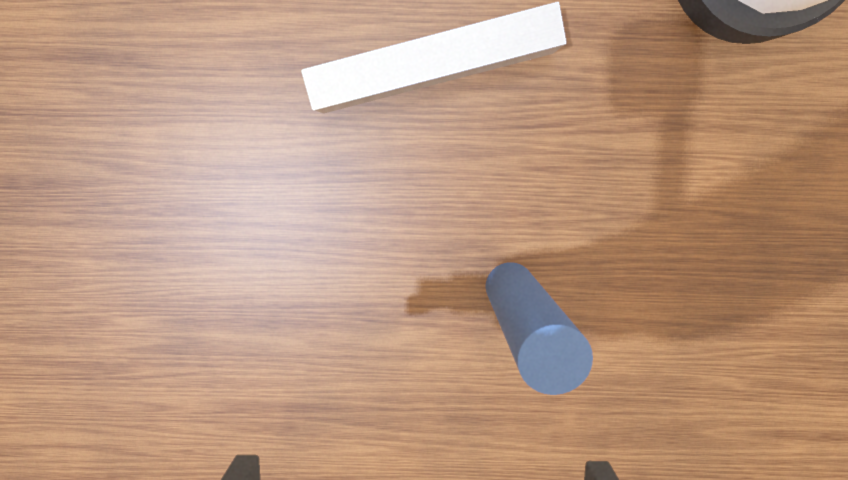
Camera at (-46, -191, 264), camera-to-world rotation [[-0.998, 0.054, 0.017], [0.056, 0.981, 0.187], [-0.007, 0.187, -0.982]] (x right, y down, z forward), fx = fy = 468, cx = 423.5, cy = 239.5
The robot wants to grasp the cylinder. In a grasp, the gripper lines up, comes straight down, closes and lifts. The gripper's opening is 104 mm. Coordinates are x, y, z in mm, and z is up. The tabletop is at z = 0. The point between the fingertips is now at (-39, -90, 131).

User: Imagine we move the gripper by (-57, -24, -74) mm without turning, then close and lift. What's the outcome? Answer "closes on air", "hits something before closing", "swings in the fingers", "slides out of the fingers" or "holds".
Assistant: holds

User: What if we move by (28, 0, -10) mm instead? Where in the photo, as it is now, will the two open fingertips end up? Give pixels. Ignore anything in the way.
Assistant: (190, 453) and (492, 459)

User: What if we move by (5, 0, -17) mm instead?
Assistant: (264, 437) and (554, 443)

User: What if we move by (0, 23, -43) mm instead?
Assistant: (302, 448) and (549, 453)
